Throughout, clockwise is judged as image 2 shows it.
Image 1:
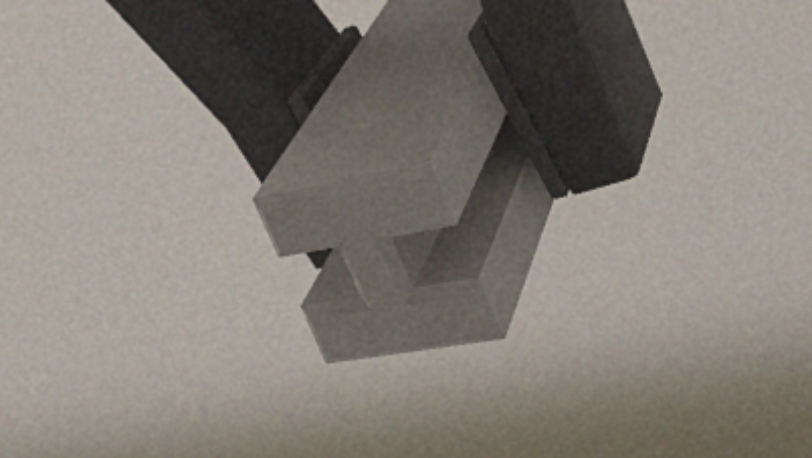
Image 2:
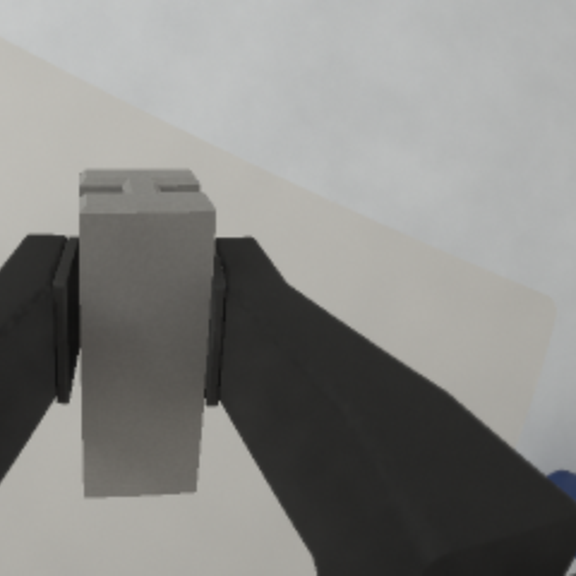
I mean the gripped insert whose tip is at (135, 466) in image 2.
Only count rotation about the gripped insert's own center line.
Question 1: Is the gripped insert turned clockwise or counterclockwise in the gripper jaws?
Counterclockwise

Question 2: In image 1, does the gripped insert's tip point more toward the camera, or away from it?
Toward

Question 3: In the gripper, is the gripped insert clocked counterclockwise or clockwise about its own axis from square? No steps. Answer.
Counterclockwise
